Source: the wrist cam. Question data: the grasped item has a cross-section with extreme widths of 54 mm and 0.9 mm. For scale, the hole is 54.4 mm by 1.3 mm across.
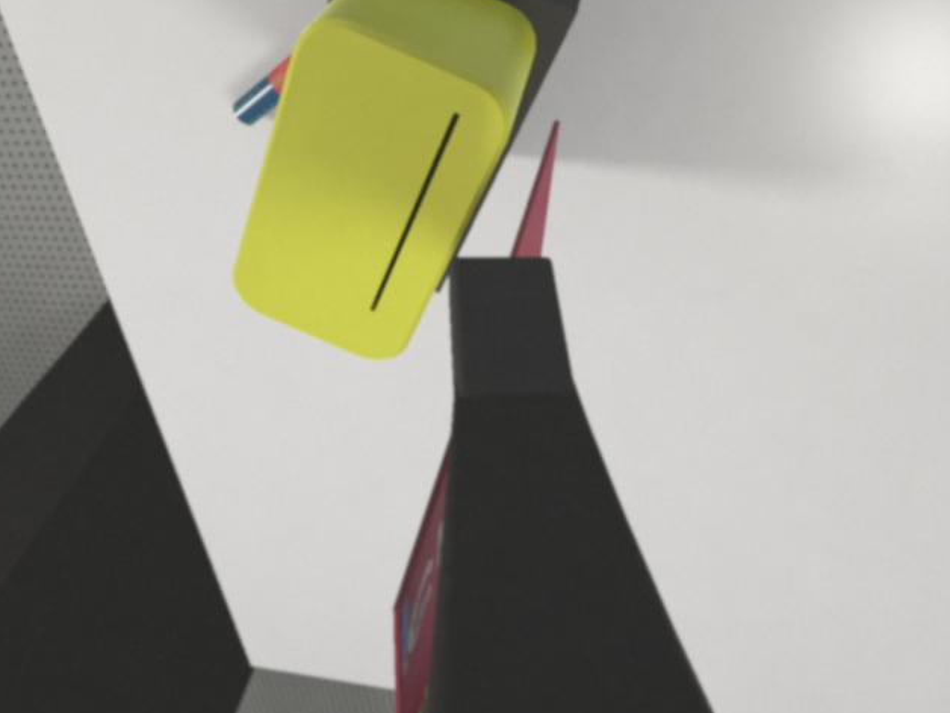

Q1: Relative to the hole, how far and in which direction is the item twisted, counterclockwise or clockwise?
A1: It's twisted 18° counterclockwise.
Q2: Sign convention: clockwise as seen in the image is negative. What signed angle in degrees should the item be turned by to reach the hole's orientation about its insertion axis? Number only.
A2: -18
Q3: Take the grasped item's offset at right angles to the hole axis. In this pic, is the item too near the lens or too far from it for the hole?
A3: Too near
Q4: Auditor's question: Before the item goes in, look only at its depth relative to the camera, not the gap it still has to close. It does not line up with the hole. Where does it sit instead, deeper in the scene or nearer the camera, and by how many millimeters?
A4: Nearer the camera, 15.6 mm
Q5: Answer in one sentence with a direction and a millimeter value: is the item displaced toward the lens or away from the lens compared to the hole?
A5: It is displaced 15.6 mm toward the lens.
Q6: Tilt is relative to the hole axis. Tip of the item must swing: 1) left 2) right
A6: 1
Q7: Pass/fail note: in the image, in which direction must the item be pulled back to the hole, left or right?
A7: Left
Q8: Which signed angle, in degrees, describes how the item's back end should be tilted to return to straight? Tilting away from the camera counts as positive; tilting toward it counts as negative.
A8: -7°
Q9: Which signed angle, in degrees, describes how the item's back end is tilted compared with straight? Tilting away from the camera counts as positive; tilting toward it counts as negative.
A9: +7°
